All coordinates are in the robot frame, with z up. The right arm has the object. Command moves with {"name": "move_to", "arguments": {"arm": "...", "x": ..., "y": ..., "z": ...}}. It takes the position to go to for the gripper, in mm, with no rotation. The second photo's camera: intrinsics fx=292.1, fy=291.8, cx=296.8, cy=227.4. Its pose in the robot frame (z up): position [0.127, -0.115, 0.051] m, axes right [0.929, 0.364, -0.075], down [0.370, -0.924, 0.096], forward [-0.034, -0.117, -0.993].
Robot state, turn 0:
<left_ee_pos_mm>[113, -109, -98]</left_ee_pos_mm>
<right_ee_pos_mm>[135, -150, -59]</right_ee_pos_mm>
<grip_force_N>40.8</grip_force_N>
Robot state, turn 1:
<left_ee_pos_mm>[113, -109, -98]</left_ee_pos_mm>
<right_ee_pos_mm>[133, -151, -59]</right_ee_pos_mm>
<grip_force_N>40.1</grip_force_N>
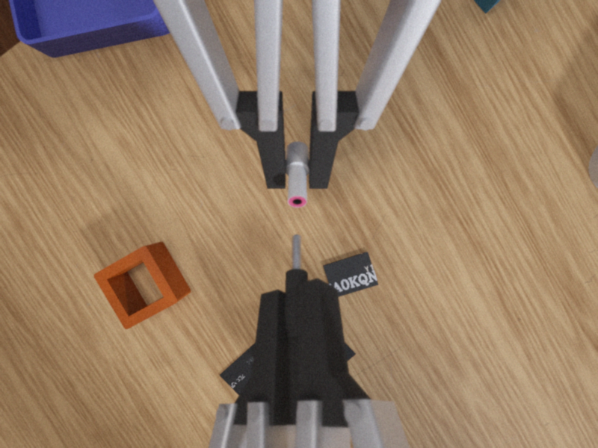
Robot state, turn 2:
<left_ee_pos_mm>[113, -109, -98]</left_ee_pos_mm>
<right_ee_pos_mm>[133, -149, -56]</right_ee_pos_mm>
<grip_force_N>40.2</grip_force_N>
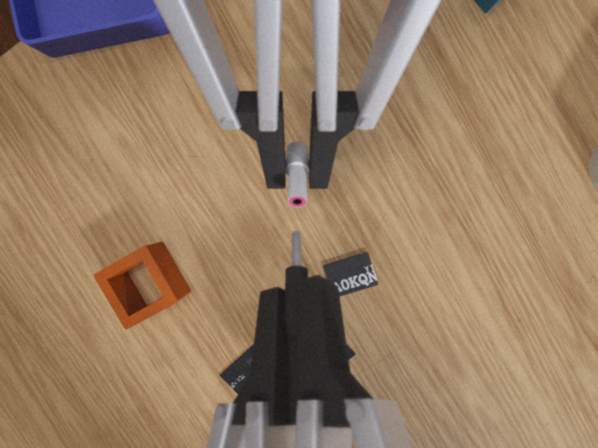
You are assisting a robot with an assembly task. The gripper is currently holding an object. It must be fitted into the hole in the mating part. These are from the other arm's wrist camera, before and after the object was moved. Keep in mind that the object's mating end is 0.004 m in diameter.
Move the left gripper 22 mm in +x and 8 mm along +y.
{"name": "move_to", "arguments": {"arm": "left", "x": 135, "y": -101, "z": -98}}
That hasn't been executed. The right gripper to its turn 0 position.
{"name": "move_to", "arguments": {"arm": "right", "x": 135, "y": -150, "z": -59}}
